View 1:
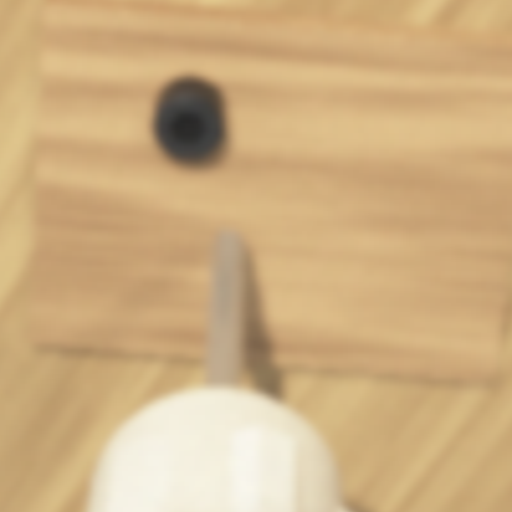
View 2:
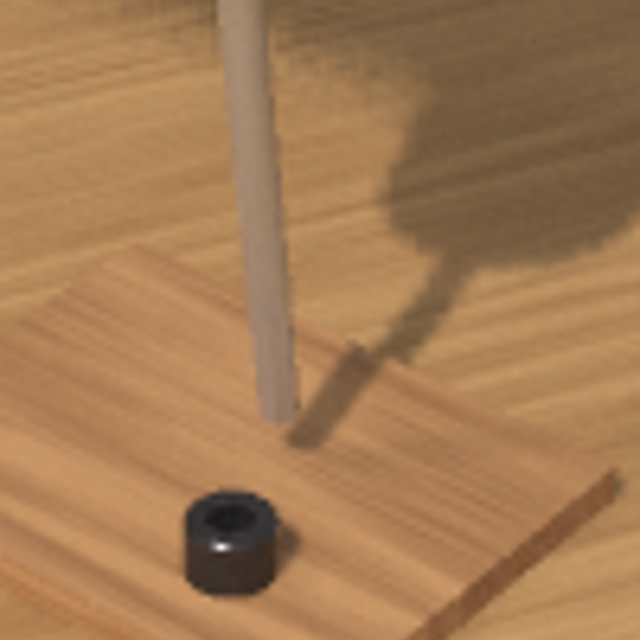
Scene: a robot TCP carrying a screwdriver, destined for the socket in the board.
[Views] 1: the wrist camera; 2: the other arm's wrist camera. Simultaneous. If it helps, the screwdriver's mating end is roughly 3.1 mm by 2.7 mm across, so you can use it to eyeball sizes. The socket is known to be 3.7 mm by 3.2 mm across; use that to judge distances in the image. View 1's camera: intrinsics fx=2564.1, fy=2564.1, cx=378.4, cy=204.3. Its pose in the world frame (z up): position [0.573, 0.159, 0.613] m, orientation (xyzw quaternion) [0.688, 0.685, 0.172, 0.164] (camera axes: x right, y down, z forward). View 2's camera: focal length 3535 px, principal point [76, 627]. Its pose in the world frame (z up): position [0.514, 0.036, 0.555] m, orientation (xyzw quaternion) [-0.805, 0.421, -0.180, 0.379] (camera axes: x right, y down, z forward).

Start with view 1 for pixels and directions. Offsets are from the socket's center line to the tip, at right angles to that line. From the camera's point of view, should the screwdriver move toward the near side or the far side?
Toward the near side.
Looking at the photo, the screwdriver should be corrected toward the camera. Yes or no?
Yes
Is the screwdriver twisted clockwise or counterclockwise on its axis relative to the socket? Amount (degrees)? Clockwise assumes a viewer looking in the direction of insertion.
Hard to tell from this view: probably between 12 degrees clockwise and 27 degrees counterclockwise. I'd look again from closer, or from another side.
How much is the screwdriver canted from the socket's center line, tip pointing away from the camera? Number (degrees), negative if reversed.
6
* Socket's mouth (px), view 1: [188, 130]
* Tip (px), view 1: [228, 241]
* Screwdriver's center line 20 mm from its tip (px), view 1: [225, 329]
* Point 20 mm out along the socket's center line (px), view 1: [175, 232]
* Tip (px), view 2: [280, 414]
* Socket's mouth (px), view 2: [231, 516]
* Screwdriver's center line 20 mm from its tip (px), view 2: [259, 195]
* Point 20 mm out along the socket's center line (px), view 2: [230, 281]
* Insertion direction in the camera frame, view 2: [0.03, 0.76, 0.65]
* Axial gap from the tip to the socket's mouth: 0.3 mm
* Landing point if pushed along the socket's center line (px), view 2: [280, 417]
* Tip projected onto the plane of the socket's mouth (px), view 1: [229, 240]
